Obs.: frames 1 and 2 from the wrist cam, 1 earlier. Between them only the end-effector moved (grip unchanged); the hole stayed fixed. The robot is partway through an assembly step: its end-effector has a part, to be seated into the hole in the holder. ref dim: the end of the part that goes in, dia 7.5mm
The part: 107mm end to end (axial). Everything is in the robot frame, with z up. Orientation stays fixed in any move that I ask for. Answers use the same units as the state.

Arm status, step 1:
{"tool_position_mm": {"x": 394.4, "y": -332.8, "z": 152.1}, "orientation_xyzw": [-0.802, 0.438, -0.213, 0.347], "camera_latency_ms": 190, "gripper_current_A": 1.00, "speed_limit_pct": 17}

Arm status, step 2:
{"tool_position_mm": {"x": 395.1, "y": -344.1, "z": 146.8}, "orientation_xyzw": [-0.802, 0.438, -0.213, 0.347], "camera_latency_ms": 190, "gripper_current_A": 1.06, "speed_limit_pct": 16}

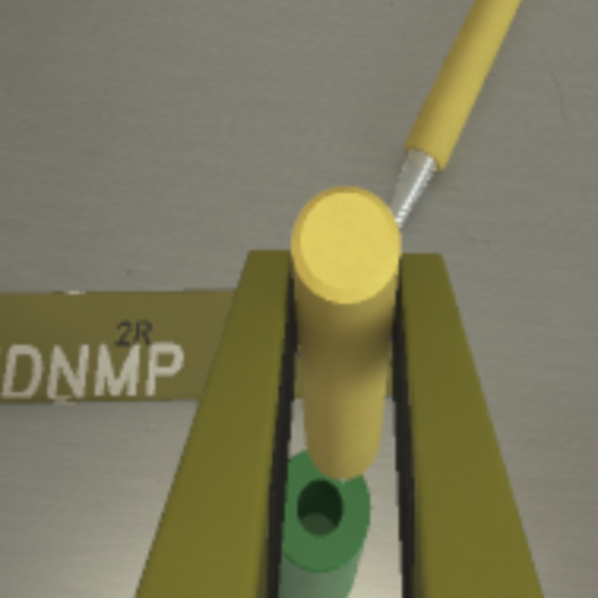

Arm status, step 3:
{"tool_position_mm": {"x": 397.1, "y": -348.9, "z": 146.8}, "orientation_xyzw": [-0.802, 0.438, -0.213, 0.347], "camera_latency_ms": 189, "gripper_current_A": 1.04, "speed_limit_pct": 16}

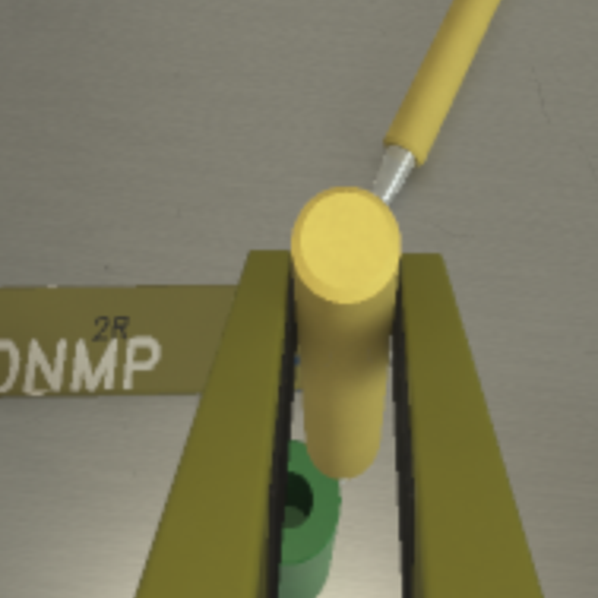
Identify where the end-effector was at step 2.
{"x": 395.1, "y": -344.1, "z": 146.8}
